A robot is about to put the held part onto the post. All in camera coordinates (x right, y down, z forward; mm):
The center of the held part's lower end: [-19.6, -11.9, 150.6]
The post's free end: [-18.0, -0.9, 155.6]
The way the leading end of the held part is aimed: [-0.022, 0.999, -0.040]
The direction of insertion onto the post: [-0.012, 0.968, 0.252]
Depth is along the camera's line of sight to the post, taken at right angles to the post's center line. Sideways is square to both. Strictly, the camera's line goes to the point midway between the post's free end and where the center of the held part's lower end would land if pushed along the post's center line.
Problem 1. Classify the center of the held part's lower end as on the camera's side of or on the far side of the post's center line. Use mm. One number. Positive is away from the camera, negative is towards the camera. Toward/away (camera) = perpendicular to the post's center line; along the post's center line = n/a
-1.8

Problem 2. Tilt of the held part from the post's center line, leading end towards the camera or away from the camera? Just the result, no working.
towards

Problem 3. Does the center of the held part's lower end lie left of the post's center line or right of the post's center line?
left

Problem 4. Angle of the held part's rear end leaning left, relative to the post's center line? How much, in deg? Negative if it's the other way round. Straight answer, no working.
-3
